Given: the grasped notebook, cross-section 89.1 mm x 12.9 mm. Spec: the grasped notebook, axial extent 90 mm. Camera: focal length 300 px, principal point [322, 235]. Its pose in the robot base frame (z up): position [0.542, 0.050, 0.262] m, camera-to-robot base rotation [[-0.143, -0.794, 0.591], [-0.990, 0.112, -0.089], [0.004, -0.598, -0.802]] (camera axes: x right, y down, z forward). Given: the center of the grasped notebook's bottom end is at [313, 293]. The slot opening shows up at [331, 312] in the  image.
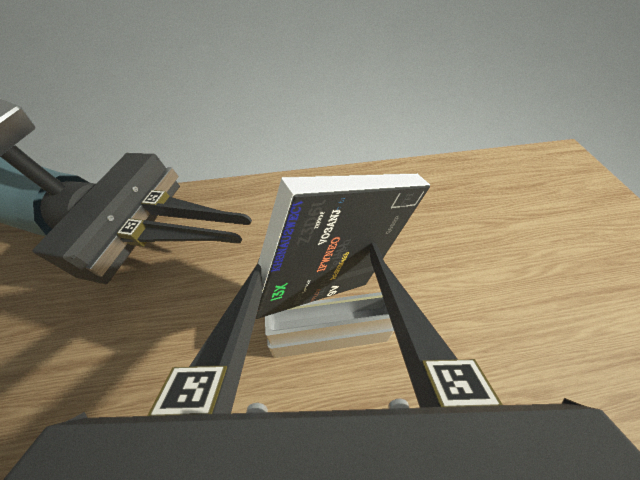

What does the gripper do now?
Tilt the grasped notebook's top 18 deg to the left and 13 deg nearer to the camera, pivoting on its bottom. Turn it 21 deg clockwise, as seen from its top. Shift the grasped notebook 13.2 mm to the right and 2.4 mm nearer to the camera. Then slide it straight in.
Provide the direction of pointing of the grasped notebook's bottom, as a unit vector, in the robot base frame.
[-0.16, 0.34, -0.93]
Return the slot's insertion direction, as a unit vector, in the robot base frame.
[0.00, 0.00, -1.00]
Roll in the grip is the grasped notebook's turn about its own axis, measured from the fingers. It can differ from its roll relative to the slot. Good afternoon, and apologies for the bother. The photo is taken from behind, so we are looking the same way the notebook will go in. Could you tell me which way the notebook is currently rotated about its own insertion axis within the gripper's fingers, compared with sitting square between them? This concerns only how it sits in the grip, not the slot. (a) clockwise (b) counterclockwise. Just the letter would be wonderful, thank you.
b
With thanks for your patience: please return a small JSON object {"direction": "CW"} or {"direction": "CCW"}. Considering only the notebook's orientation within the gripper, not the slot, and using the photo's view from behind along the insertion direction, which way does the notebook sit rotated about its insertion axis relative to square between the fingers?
{"direction": "CCW"}
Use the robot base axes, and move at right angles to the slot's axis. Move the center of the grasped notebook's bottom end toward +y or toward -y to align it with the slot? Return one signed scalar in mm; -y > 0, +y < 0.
12.6
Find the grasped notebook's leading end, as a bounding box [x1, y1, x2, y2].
[247, 273, 365, 319]
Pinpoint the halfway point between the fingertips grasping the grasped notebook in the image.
[320, 249]
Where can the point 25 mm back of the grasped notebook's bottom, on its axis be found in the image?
[324, 269]
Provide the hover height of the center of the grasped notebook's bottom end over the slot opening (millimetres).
26.2
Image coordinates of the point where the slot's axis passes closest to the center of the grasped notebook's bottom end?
[332, 296]
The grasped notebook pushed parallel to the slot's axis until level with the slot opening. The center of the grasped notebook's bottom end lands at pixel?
[313, 308]
